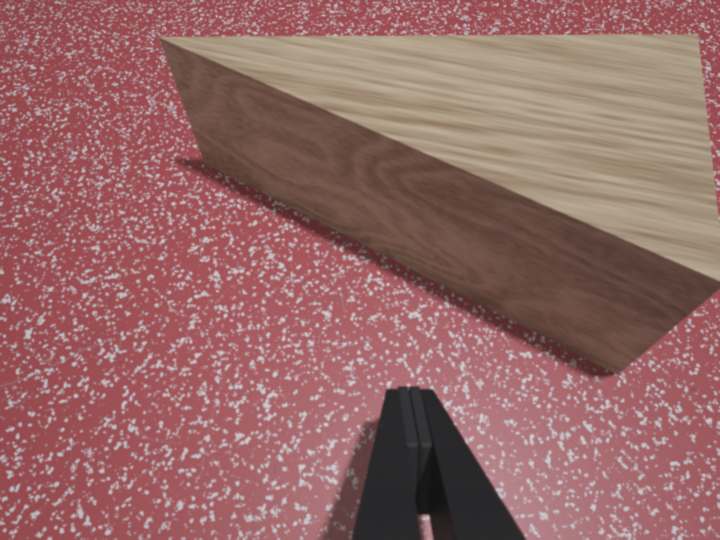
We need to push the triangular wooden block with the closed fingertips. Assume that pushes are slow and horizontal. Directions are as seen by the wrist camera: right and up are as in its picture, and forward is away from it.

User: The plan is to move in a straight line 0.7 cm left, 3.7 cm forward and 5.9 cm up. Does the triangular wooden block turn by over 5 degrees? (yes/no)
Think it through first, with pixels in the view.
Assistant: The push goes from [407, 416] to [369, 166].
In the view, it goes mostly up.
The center of mass is at [485, 169]. Projected to the push's height, it's at [479, 188].
The push's line passes left of the center of mass.
Pushing up, left of the center of mass, turns it clockwise.
Answer: yes
